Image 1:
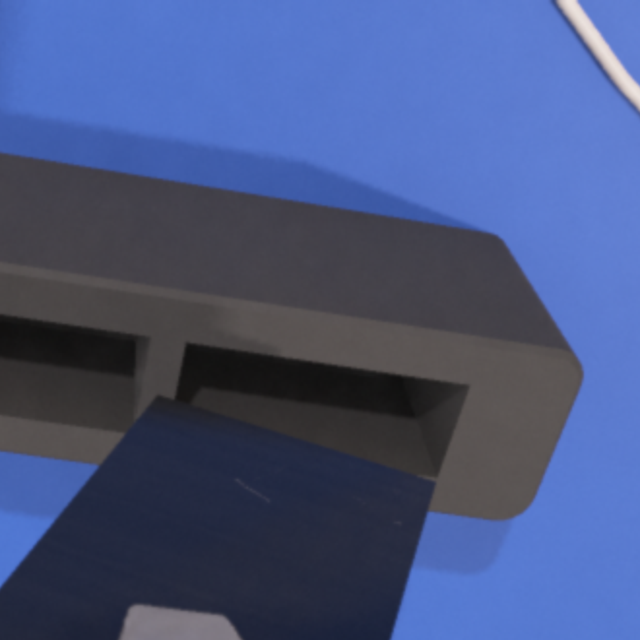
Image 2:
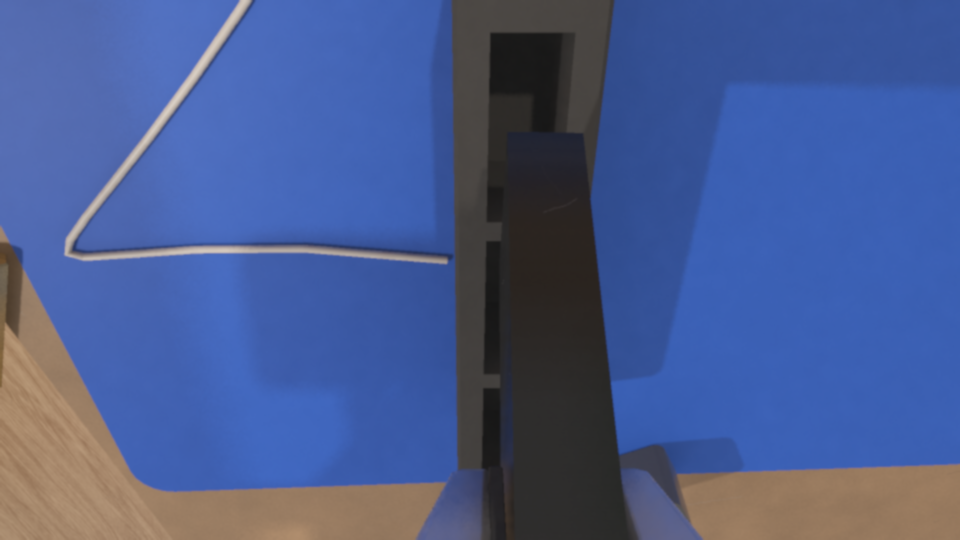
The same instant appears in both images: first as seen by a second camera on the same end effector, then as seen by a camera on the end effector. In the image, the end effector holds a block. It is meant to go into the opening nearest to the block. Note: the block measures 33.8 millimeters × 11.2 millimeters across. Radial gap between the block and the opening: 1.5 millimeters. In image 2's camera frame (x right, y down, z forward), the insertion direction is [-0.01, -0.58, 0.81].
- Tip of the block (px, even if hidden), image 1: (284, 475)
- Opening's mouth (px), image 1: (316, 412)
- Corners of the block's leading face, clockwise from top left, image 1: (163, 398), (430, 482), (406, 553), (149, 469)
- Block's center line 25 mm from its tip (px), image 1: (227, 584)
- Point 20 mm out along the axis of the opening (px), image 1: (335, 497)
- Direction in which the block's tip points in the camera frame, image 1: [0.32, -0.48, 0.82]
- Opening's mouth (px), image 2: (527, 135)
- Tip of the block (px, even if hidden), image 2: (536, 205)
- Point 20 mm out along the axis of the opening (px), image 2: (536, 188)
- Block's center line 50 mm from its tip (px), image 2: (550, 507)
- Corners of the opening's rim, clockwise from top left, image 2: (490, 32), (575, 32), (558, 222), (486, 222)
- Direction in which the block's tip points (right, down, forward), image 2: [0.02, -0.82, 0.58]
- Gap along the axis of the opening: 16 mm
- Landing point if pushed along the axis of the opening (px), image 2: (529, 163)
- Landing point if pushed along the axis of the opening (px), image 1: (273, 410)
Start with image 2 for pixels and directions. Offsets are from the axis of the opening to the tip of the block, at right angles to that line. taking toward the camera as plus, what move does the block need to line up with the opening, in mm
+6 mm
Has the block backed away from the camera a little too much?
Yes
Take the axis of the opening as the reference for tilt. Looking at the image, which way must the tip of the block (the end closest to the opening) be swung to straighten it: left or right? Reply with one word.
left
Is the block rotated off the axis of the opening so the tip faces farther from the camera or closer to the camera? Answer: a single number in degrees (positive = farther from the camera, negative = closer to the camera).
-19
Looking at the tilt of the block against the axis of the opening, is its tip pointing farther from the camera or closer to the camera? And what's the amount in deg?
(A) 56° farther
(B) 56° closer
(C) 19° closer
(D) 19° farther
C
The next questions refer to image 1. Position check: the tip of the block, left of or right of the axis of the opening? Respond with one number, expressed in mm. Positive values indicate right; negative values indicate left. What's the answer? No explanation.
-5
